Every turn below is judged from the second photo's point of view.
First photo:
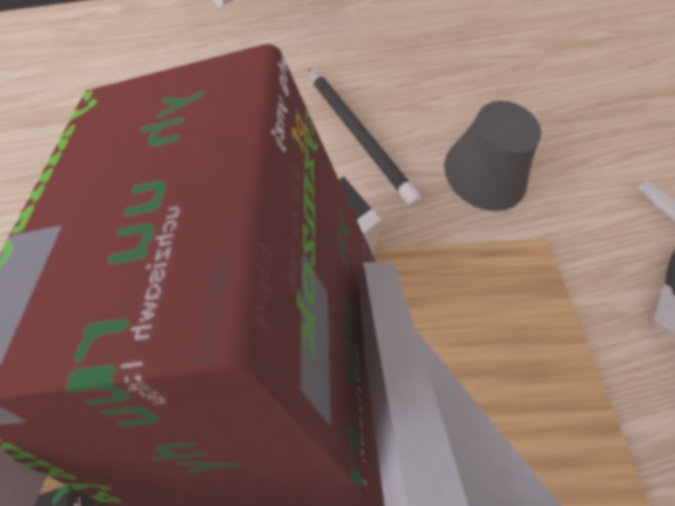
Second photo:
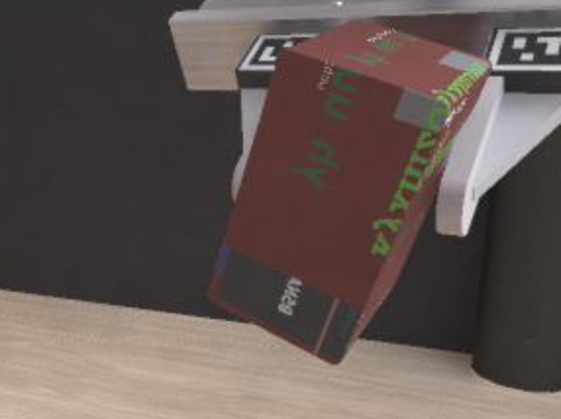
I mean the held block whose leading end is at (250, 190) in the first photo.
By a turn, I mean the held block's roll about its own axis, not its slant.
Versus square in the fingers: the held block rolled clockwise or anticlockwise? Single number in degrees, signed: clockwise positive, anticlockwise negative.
18
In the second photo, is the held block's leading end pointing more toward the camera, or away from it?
Toward
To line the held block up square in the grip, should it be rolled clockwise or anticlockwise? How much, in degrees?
18° anticlockwise
